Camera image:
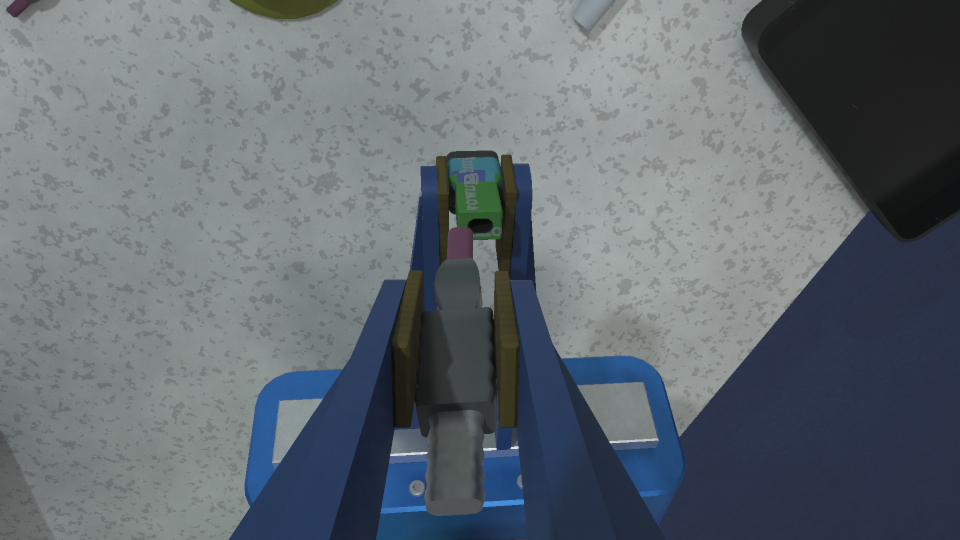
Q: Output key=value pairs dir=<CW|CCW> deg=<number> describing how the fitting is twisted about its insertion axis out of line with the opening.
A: dir=CCW deg=5.6
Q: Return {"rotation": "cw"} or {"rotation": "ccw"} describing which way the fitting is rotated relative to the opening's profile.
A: {"rotation": "ccw"}
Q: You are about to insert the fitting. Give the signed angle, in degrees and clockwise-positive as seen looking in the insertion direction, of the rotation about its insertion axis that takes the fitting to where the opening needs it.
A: +5.6°
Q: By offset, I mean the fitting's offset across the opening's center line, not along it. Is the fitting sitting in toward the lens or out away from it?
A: in
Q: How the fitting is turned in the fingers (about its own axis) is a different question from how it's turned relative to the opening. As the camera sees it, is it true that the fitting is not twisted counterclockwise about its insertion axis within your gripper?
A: No
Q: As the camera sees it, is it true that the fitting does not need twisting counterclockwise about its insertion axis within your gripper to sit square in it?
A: Yes
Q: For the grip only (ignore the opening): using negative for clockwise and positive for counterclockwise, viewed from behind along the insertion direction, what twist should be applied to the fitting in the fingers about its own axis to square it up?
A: -5.6°
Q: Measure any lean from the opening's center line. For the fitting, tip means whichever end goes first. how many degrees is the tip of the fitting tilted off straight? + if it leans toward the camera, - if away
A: +2.4°
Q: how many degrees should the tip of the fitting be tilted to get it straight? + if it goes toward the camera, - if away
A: -2.4°
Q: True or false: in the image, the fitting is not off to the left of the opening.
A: False
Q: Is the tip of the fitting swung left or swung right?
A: It's swung right.
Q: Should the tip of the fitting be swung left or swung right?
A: It should be swung left.
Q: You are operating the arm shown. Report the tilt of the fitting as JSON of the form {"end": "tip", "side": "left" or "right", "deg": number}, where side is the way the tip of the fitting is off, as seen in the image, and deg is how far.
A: {"end": "tip", "side": "right", "deg": 4.4}
